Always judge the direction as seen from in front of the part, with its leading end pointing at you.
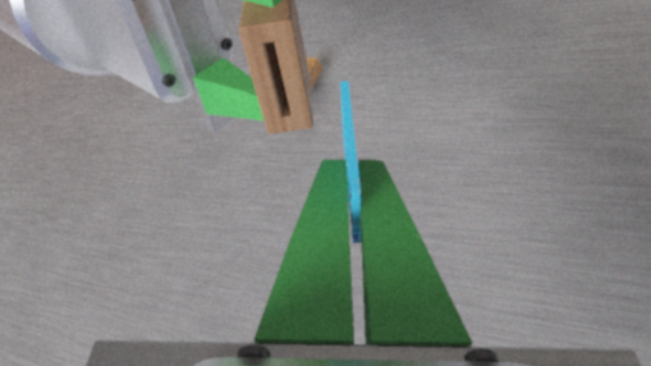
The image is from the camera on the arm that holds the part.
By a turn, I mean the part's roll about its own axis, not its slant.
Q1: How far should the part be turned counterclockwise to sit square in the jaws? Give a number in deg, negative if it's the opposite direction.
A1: 3.6

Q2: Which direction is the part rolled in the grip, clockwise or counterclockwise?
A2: clockwise
